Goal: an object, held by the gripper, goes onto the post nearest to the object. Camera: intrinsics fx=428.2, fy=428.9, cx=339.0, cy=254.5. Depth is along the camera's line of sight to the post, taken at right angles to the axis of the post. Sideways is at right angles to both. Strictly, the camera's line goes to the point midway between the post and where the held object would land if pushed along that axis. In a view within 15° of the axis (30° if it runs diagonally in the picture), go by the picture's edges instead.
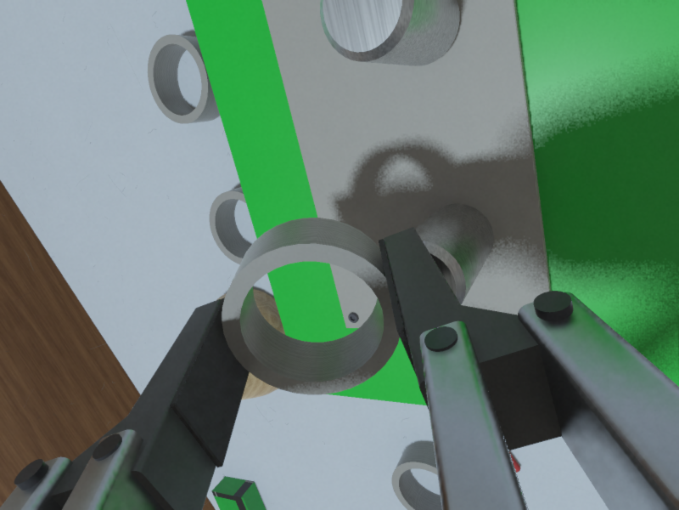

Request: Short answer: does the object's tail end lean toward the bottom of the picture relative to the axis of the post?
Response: Yes
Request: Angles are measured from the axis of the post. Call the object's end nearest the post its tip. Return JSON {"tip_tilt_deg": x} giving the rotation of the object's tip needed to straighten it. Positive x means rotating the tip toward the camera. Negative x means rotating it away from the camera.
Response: {"tip_tilt_deg": 16}
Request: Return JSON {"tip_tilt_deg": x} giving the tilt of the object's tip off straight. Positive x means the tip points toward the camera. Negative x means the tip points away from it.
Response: {"tip_tilt_deg": -16}
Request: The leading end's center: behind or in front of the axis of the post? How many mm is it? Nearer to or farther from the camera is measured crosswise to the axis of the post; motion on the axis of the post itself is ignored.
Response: Behind, 16 mm
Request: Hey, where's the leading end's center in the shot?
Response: (315, 290)
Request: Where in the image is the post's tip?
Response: (418, 285)
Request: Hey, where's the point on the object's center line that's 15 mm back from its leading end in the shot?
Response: (312, 323)
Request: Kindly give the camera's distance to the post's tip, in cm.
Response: 11.6 cm
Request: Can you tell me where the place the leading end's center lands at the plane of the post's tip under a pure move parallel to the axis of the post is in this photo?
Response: (338, 272)
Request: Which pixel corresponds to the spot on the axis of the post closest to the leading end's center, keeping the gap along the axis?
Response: (401, 306)
